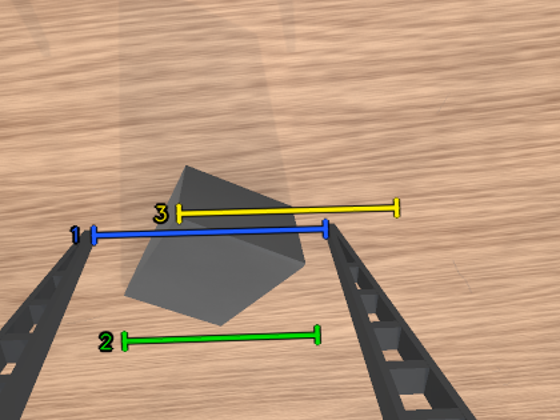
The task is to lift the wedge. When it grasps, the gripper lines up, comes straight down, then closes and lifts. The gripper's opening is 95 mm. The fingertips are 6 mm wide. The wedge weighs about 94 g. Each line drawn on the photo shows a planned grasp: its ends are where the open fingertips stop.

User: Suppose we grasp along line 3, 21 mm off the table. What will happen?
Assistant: A finger hits the wedge on the way in.
